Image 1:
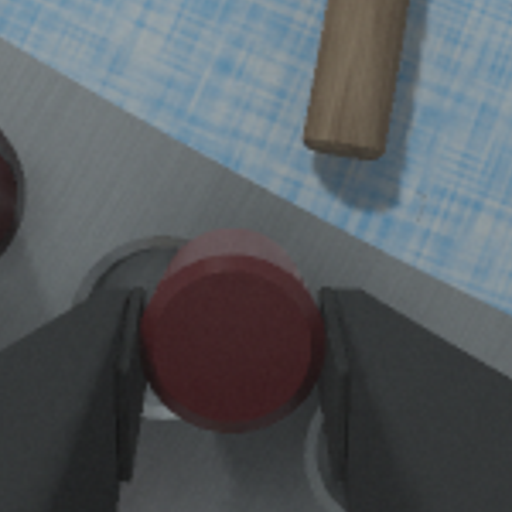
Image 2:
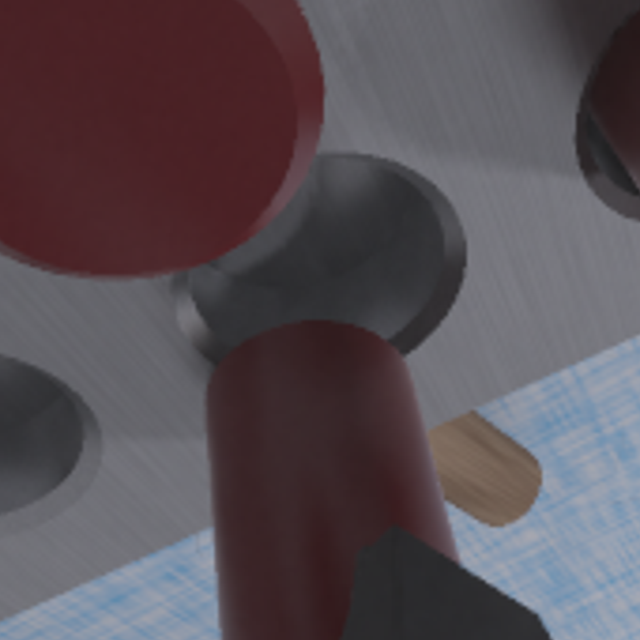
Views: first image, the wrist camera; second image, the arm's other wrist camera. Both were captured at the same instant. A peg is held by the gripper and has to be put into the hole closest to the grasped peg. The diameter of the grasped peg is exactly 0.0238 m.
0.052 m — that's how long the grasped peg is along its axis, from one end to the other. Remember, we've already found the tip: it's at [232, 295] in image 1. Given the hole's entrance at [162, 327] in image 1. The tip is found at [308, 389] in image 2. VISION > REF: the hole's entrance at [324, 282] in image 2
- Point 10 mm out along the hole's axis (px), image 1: [158, 331]
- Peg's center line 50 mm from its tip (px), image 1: [232, 344]
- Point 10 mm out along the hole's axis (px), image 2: [343, 343]
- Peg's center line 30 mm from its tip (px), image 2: [343, 598]
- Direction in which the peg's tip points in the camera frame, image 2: [-0.20, -0.71, 0.67]
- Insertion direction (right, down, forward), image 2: [-0.28, -0.73, 0.62]
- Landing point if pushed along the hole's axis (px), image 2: [303, 371]
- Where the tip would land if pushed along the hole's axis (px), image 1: [232, 295]

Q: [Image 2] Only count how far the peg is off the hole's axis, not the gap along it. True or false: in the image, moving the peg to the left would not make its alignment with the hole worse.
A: False

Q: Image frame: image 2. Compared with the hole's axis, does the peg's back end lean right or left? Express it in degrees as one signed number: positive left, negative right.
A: +4

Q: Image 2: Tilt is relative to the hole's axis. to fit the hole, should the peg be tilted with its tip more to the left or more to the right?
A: left

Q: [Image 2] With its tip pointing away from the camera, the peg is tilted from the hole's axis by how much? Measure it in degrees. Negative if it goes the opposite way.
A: +4

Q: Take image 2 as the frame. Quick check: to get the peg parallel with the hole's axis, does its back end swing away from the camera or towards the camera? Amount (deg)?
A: Away, 4°

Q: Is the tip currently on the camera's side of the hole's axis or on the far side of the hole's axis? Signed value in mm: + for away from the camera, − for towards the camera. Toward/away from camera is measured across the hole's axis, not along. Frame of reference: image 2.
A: +12

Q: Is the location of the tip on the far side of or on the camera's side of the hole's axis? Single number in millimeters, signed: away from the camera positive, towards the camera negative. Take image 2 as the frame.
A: +12
